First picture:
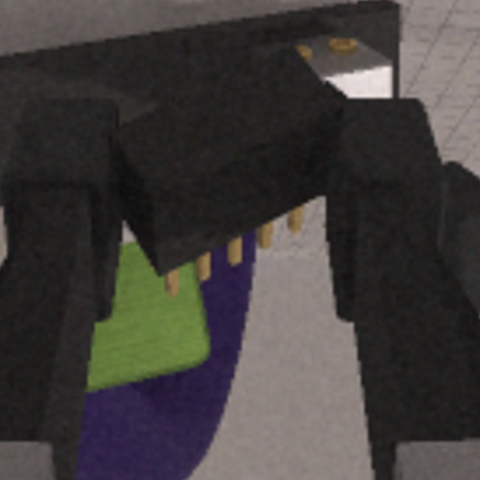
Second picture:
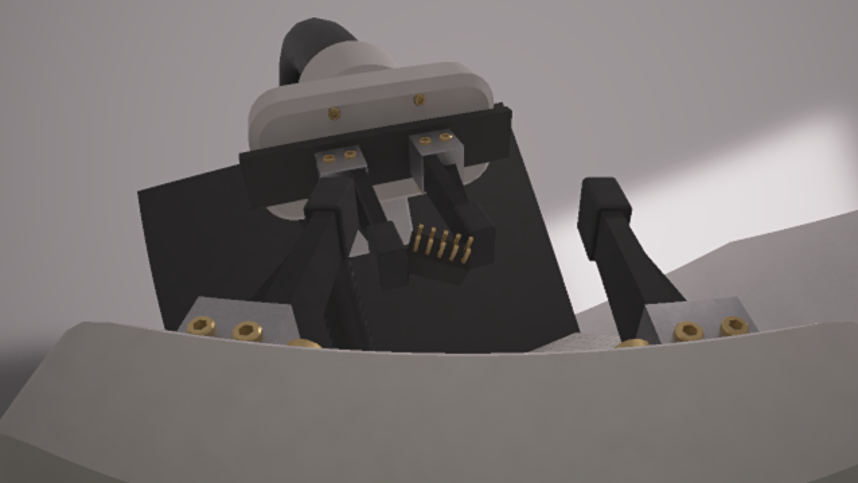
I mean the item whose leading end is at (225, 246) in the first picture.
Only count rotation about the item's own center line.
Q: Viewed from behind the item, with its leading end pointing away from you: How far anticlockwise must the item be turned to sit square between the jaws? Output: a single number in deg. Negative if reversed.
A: -30

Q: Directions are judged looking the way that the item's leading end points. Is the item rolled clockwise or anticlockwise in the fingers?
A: anticlockwise

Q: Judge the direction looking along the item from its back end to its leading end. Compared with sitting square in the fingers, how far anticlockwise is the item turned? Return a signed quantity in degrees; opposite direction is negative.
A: 30
